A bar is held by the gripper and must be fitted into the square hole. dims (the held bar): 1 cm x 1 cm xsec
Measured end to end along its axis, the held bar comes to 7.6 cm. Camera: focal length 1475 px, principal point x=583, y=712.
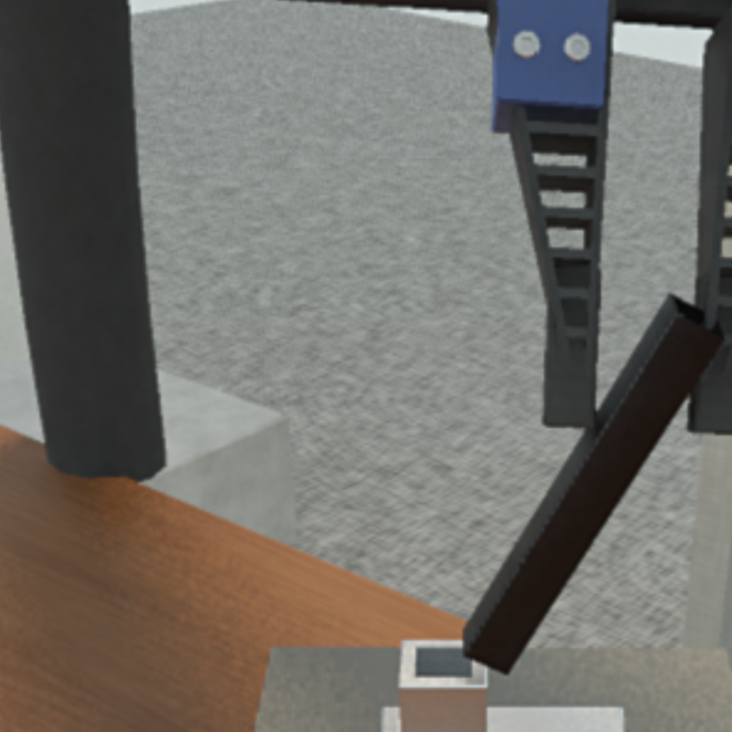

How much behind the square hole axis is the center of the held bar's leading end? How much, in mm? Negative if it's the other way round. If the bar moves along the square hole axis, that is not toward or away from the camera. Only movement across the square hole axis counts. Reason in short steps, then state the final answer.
Tip at x=485, y=652, square hole at x=443, y=661
Gap along the axis ≈ 4.1 mm
Pushed straight in, it lands at x=485, y=669
Its miss has a component of 7.8 px toward the viewer
Scale that way ≈ 2.81 px/mm
Offset = 7.8 / 2.81 = 2.8 mm
Answer: -2.8
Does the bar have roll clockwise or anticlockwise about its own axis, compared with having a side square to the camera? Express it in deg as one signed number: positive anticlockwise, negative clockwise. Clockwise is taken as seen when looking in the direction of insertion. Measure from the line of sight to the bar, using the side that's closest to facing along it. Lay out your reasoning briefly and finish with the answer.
Across its tip, its midline runs from x=462, y=642 to x=508, y=662
Square to the camera, that would run from x=463, y=638 to x=507, y=665
So it's rolled about 18° anticlockwise
Answer: +18
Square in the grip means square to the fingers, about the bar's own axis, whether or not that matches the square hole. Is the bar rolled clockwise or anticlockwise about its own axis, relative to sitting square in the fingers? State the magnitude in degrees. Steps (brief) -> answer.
Across its tip, its midline runs from x=462, y=642 to x=508, y=662
Square in the fingers, that would run from x=462, y=642 to x=508, y=661
So it's rolled about 0°
Answer: 0 degrees
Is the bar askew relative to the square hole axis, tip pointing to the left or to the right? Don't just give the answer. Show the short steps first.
Tip at x=485, y=652
50 mm back along its center line: x=617, y=442
If it were straight, that would be at x=487, y=409
The difference has a component of 130.4 px to the right
At about 5.7 px/mm, that's 130.4 / 5.7 = 22.9 mm
Its back end leans asin(22.9 / 50) = 27° that way, so its tip points to the left
Answer: left
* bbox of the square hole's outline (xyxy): [413, 646, 472, 678]
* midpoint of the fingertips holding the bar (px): x=641, y=430
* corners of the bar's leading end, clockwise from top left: x=462, y=627, x=507, y=647, x=508, y=676, x=462, y=656
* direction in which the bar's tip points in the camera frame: [-0.50, 0.72, 0.48]
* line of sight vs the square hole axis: 57 degrees
